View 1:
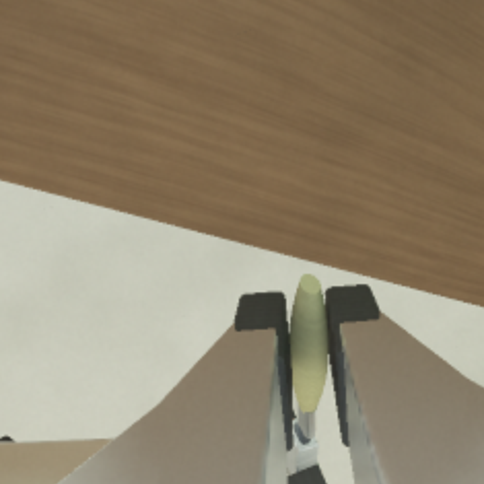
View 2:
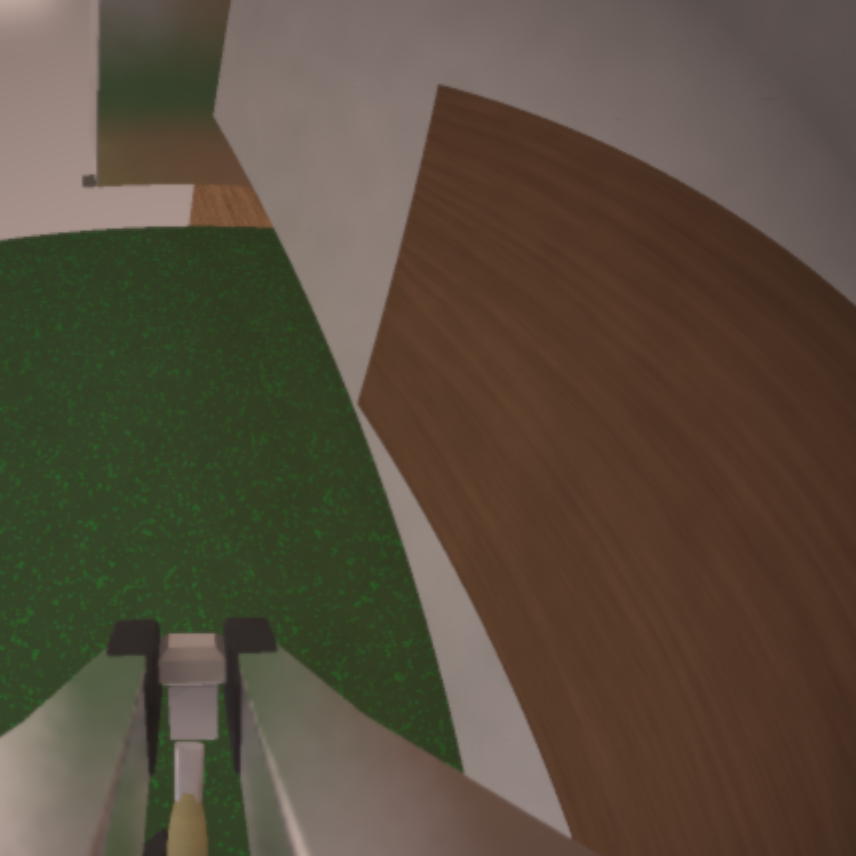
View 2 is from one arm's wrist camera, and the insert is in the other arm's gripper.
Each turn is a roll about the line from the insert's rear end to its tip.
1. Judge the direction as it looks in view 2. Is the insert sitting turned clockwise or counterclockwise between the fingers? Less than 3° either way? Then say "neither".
Clockwise
